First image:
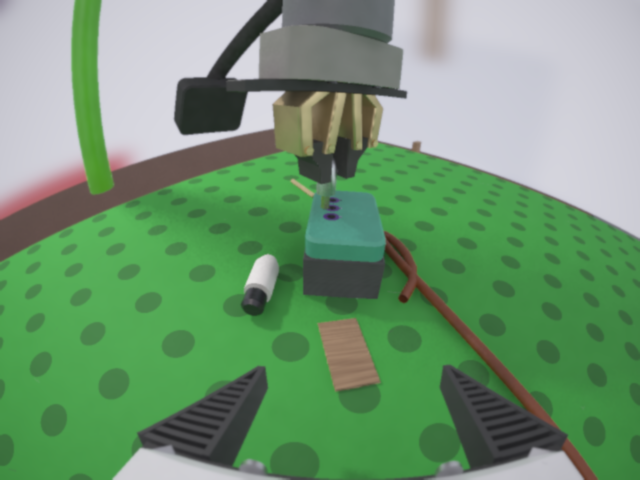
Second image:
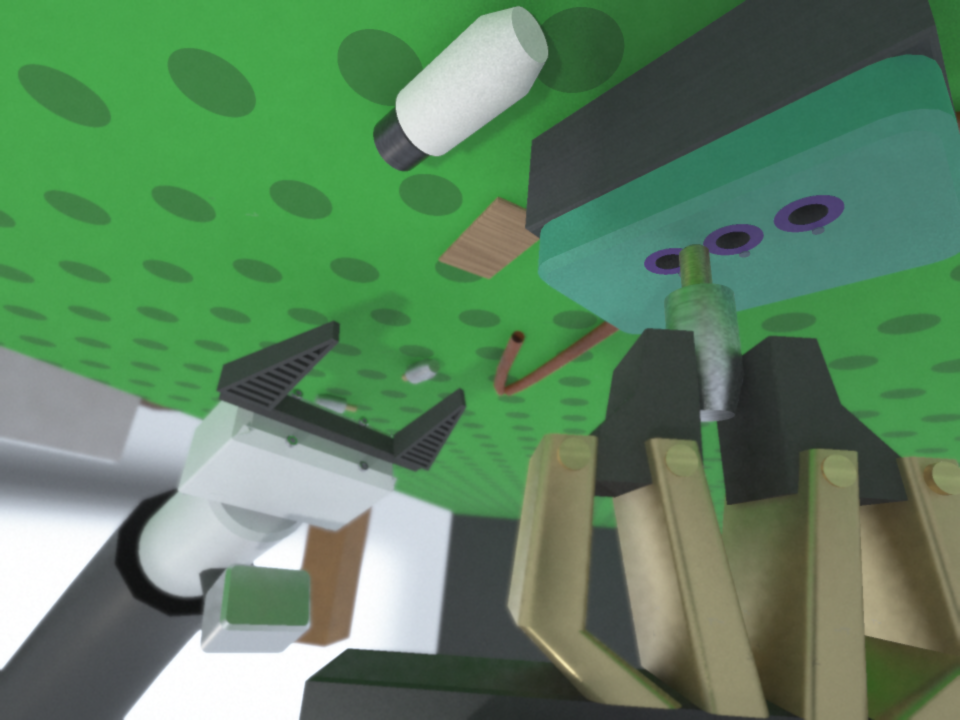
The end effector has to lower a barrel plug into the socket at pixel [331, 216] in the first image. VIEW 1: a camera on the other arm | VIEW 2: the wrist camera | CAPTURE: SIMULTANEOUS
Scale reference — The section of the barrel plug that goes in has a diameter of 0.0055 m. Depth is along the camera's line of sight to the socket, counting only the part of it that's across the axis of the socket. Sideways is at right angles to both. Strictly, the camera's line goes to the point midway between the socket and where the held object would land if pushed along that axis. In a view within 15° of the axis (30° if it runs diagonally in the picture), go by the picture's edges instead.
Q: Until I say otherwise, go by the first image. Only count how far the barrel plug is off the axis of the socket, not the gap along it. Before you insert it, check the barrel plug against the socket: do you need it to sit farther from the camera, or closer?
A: Closer
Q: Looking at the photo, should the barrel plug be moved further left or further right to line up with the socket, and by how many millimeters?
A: Further right, 4.5 mm
